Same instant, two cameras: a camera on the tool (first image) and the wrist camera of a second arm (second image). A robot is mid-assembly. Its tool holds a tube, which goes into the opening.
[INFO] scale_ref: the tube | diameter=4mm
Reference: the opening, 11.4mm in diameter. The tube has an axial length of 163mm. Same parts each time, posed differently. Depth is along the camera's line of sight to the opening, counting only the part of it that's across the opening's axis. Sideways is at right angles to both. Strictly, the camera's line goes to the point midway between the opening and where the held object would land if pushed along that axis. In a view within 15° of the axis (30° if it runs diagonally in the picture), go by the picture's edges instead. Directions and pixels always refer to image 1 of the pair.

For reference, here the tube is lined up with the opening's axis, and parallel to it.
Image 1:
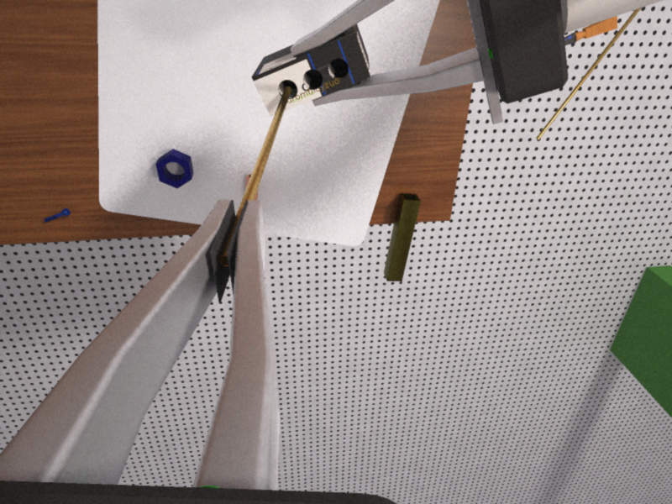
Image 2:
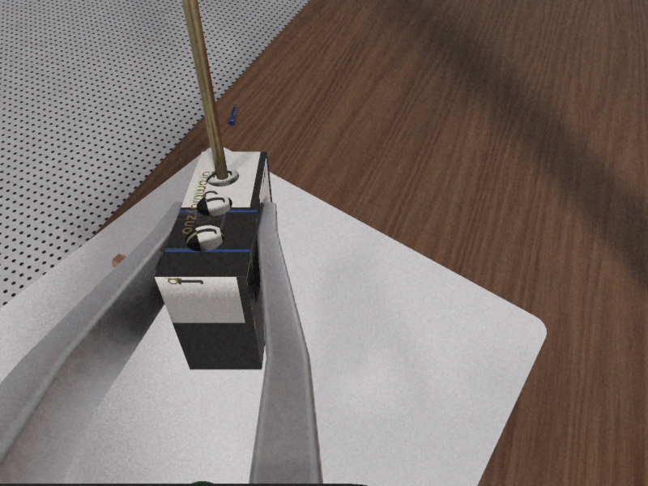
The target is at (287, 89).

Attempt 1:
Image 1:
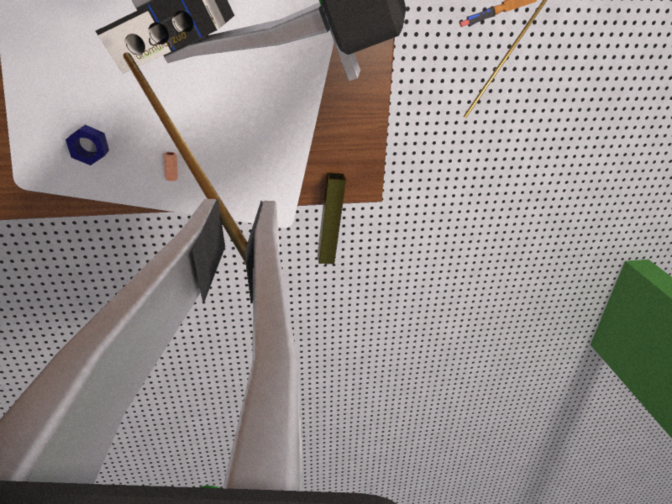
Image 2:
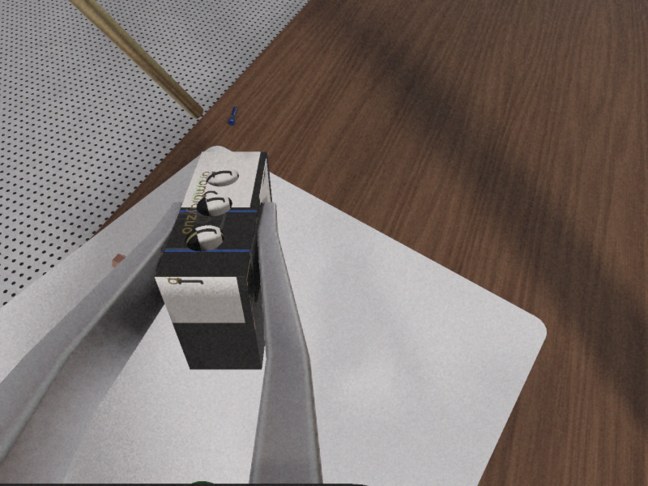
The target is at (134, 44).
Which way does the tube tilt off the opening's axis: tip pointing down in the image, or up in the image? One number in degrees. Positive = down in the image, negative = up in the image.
-22.4
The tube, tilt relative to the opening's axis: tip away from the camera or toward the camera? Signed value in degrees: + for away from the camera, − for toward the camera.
+25.2
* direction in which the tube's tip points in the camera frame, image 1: [-0.50, -0.63, 0.59]

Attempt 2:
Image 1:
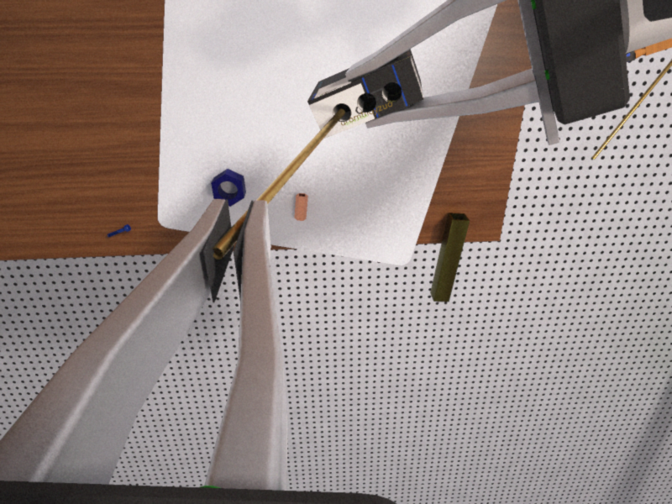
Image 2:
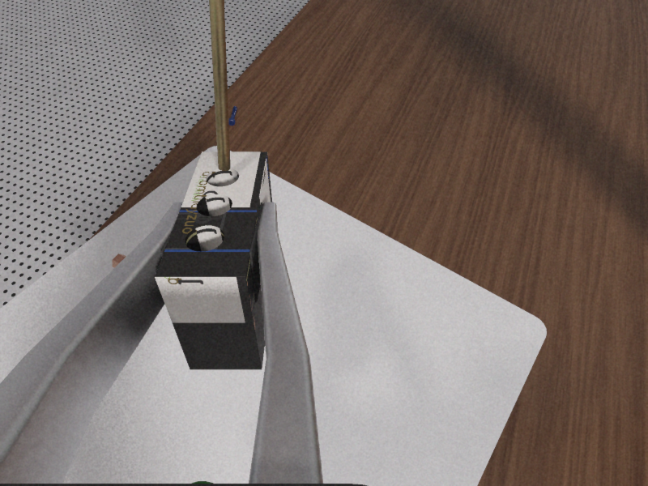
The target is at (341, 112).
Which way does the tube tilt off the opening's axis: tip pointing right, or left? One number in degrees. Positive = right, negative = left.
+7.4
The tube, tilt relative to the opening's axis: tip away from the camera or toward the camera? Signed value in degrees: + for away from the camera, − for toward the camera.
+0.6
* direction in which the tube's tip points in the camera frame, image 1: [0.23, -0.50, 0.84]

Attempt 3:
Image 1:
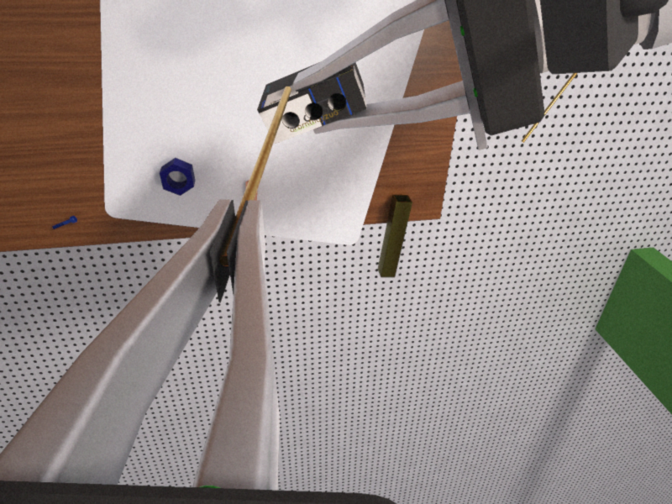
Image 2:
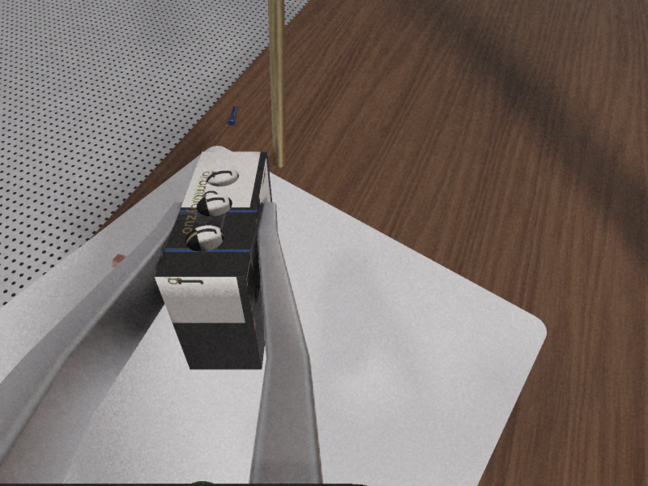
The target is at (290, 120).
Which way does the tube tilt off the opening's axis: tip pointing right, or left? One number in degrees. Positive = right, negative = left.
+2.0
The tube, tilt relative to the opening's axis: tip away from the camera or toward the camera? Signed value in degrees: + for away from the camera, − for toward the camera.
+1.9
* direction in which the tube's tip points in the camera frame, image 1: [0.03, -0.59, 0.81]
